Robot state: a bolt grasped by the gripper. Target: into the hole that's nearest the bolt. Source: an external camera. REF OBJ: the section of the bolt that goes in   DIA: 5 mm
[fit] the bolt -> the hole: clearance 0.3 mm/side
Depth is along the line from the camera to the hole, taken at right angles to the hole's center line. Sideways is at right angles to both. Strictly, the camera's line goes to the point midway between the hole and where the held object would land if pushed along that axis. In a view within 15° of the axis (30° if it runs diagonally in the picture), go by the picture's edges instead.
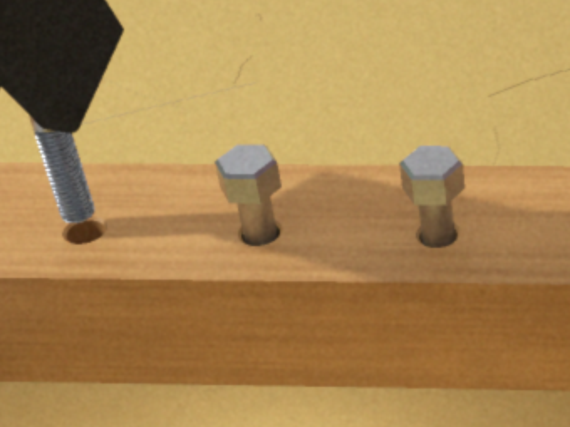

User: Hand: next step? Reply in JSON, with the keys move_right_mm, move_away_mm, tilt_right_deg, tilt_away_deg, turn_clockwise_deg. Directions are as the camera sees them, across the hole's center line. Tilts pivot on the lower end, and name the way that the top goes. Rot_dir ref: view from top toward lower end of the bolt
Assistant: {"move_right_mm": 0.2, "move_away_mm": -0.2, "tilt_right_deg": 0, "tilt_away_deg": 0, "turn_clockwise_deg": 0}
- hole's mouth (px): (84, 230)
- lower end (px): (78, 213)
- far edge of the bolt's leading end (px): (75, 204)
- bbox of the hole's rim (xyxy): [65, 218, 104, 242]
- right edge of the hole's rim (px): (104, 224)
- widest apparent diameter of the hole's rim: 40 px
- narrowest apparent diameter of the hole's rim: 22 px
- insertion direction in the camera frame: [0.03, 0.78, 0.62]
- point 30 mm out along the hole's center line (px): (31, 58)
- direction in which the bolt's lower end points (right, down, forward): [0.03, 0.78, 0.62]
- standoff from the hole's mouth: 3 mm
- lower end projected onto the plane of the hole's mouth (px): (83, 229)
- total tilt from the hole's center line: 0.0°
